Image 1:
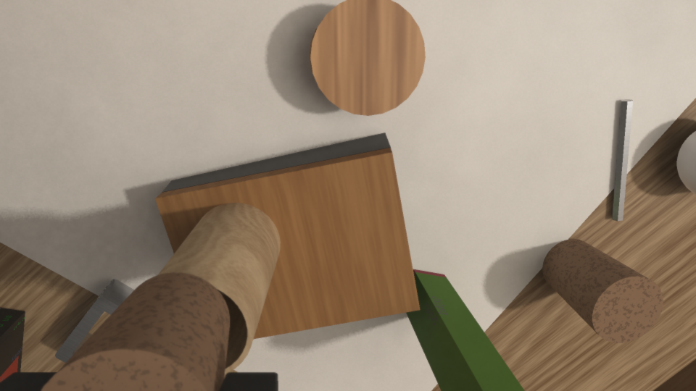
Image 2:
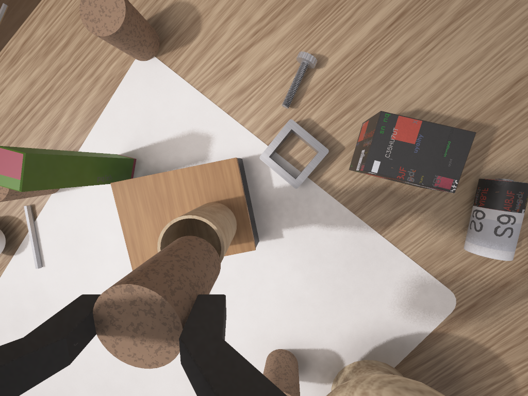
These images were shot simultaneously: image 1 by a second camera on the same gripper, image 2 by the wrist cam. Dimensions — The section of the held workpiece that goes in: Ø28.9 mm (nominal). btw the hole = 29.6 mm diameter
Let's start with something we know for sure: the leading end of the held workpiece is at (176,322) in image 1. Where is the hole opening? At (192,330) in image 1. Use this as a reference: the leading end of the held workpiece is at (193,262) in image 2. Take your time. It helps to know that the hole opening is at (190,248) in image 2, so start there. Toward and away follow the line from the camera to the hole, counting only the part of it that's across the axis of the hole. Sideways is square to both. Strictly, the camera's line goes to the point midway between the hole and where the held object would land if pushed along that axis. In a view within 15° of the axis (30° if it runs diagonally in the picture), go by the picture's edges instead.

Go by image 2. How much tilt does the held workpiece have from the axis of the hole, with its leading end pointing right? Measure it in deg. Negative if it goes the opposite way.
8

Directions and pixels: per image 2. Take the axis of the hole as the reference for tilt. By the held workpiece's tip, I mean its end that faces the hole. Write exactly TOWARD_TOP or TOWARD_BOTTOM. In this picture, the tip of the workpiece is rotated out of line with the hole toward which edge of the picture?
TOWARD_TOP

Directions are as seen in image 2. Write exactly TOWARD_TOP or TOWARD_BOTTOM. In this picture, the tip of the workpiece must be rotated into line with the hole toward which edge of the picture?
TOWARD_BOTTOM

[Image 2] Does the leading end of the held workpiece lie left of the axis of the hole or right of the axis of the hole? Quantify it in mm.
2.2 mm right

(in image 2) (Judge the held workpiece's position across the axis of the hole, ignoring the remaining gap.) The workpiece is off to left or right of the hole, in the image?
Right

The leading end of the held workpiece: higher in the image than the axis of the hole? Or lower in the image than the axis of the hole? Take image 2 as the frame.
Lower

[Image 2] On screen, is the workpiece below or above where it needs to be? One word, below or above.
below
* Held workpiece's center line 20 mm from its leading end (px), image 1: (158,361)
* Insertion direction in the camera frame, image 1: [0.00, -0.32, 0.95]
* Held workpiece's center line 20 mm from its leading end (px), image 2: (173,286)
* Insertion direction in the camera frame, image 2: [0.00, -0.09, 1.00]
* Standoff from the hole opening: 4.5 mm
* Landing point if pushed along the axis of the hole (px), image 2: (195,259)
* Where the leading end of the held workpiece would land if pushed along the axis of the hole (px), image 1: (182,312)
